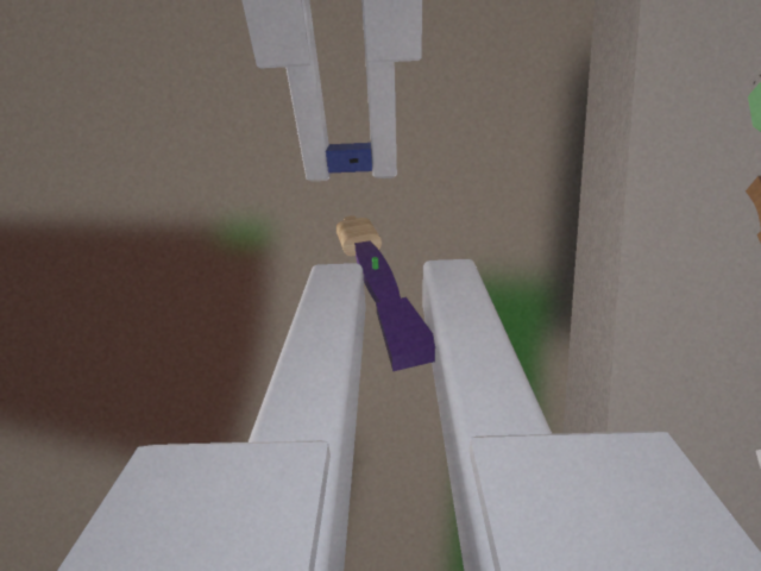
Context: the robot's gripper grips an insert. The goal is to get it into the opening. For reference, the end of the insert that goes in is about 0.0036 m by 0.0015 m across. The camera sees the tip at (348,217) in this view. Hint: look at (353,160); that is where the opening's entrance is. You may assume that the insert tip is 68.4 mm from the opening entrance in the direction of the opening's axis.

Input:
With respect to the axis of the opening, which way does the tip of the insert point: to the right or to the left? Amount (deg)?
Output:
Left, 15°
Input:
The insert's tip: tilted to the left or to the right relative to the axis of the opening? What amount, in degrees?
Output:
Left, 15°
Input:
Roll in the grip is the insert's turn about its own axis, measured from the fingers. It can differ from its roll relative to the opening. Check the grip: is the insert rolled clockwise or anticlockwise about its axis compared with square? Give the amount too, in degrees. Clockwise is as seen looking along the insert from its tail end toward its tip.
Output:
Can't tell exactly from this view: somewhere between 5° clockwise and 32° anticlockwise. A closer look or another angle would help.
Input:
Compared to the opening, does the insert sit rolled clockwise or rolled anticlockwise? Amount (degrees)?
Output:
Unclear from this view: somewhere between 13° clockwise and 23° anticlockwise. A closer look or another angle would help.
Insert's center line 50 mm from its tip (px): (390,302)
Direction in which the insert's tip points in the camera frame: [-0.26, -0.53, 0.81]
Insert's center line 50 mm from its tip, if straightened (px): (330,307)
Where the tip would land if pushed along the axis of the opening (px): (360,162)
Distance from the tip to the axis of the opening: 3 mm
